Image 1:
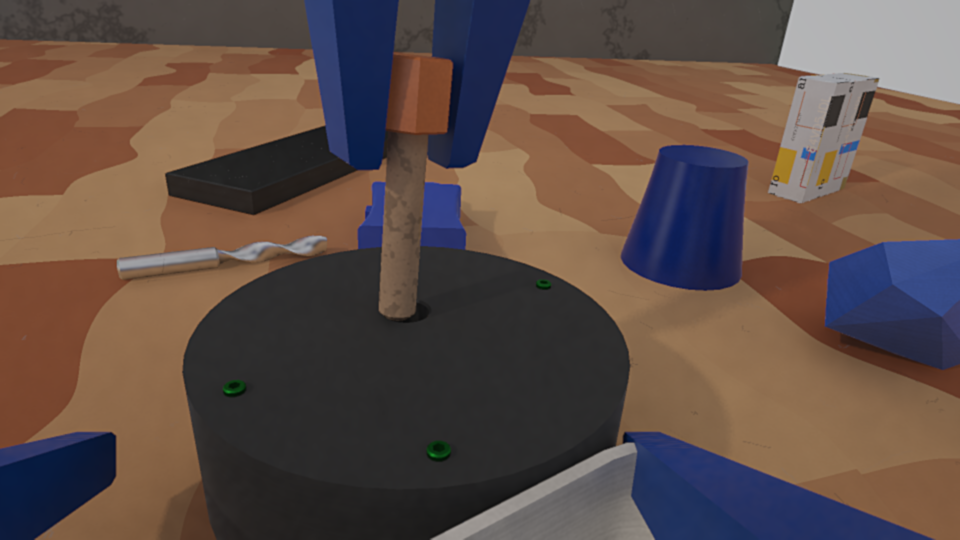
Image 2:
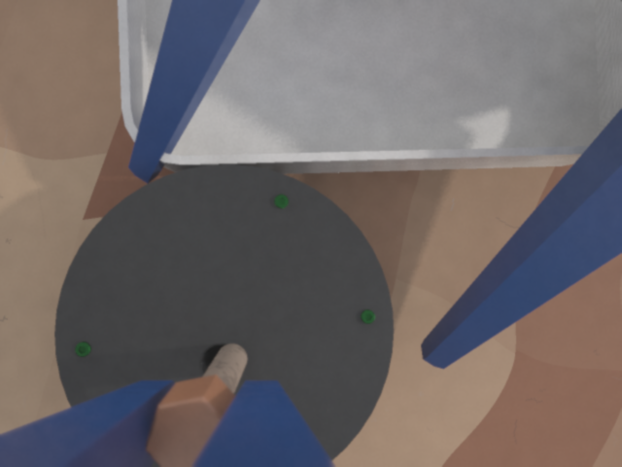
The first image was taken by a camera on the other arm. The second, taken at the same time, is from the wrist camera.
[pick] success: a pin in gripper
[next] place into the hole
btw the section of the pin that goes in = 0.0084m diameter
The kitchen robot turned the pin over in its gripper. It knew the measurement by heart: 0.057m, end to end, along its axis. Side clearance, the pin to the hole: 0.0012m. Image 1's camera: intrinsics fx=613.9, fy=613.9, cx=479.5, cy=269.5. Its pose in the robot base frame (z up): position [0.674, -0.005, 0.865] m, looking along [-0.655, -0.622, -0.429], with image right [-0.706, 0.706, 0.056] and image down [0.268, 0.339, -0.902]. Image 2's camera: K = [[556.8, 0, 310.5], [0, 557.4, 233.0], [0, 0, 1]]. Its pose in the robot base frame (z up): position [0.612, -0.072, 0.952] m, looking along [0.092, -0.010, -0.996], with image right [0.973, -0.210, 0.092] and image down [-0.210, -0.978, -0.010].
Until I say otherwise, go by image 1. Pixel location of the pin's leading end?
(396, 315)
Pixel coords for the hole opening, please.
(406, 310)
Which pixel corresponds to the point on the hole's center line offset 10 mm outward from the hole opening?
(406, 272)
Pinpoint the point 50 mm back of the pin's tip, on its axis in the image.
(410, 92)
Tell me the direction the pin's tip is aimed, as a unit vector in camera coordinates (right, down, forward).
[-0.10, 0.93, 0.34]
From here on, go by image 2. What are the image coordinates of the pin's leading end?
(232, 357)
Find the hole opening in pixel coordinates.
(220, 364)
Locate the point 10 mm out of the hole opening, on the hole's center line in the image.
(217, 372)
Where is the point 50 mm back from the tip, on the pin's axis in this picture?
(196, 425)
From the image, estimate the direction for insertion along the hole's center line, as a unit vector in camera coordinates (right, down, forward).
[-0.09, 0.01, 1.00]
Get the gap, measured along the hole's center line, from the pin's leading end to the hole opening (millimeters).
0.4 mm
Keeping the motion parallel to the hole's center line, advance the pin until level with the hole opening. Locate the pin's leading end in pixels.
(233, 357)
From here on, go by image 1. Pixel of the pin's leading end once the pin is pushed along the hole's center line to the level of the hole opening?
(396, 317)
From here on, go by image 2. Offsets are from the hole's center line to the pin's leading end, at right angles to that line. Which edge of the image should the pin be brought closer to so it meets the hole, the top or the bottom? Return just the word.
bottom
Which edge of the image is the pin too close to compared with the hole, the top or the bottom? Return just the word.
top
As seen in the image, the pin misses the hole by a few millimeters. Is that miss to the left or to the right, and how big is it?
To the right, 3.5 mm
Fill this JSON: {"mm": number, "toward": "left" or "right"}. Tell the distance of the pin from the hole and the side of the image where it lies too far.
{"mm": 3.5, "toward": "right"}
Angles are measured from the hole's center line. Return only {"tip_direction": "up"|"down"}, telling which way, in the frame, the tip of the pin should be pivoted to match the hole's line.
{"tip_direction": "down"}
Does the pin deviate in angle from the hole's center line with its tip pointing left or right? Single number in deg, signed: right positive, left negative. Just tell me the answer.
5
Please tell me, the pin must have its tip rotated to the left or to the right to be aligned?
To the left.
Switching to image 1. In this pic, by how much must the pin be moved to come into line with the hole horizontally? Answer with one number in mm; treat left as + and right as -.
-2.3 mm
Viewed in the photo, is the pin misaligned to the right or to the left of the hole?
Left
